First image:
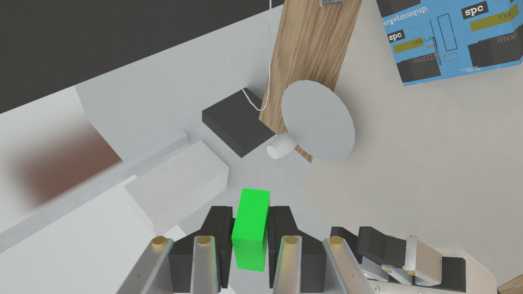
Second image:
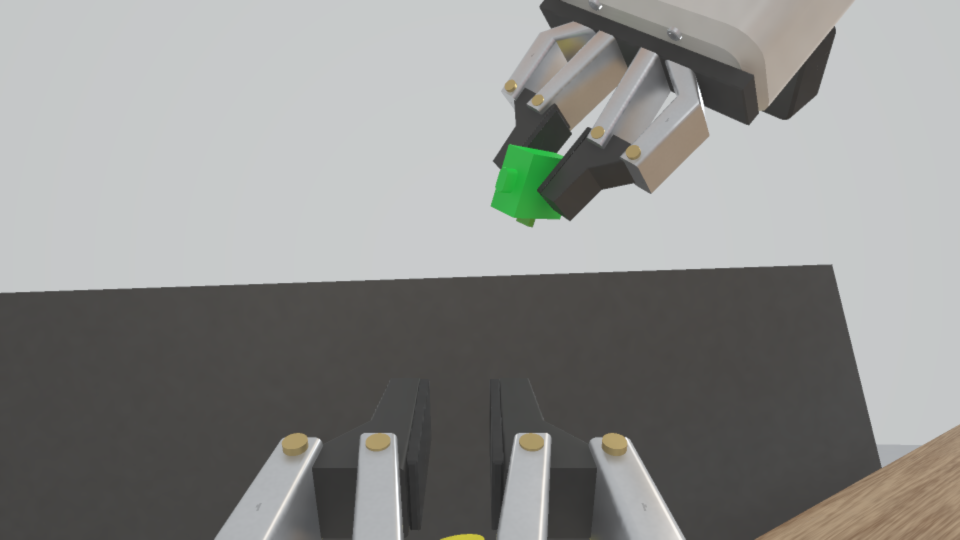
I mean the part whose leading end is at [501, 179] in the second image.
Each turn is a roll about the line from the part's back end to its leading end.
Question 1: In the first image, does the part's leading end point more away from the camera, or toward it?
Away

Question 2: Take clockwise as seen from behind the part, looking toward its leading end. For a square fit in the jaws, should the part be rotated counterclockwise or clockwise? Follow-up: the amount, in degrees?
Counterclockwise, 8°

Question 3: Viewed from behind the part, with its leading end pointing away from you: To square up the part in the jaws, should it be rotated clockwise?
No
